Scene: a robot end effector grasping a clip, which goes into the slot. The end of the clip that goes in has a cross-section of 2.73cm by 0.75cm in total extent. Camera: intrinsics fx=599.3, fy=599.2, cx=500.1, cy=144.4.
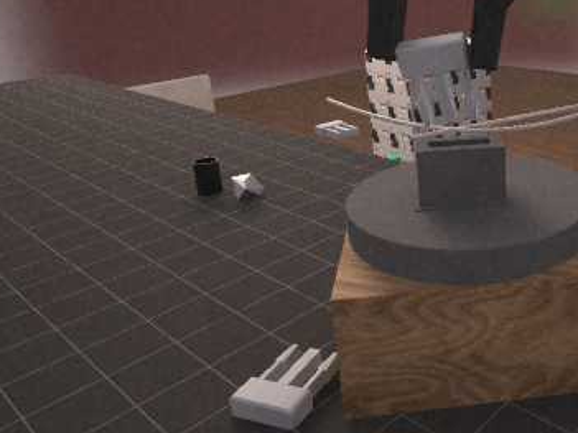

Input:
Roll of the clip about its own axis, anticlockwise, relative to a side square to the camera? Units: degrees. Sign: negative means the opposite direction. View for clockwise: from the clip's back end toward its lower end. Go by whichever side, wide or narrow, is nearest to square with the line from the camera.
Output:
-16
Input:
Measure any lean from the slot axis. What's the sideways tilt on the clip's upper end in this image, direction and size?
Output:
Left, 11°
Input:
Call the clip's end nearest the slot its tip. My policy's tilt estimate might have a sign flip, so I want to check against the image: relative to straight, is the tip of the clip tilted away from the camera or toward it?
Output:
The tip is tilted away from the camera.
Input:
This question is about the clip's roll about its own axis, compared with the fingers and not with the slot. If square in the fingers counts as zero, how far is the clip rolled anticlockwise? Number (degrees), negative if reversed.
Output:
+2
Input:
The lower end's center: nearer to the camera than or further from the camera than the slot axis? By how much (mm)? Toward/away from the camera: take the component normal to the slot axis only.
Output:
Unclear from this view: probably between 2.0 mm further and 13.0 mm further. I'd look again from closer, or from another side.
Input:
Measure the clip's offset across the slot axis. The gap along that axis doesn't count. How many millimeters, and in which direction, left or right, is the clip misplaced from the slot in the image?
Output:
3.0 mm, left
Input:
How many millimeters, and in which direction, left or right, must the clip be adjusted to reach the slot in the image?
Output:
3.0 mm, right
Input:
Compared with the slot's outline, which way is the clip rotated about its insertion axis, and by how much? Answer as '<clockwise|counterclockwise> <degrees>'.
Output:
clockwise 14
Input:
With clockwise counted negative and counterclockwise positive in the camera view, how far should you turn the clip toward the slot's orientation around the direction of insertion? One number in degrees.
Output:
+14°
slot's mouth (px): [459, 142]
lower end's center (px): [451, 119]
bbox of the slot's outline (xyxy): [428, 138, 490, 147]
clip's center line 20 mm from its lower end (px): [440, 81]
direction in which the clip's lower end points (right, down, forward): [0.20, 0.84, 0.51]
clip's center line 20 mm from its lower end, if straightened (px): [449, 77]
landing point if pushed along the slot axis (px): [452, 139]
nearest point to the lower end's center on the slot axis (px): [458, 122]
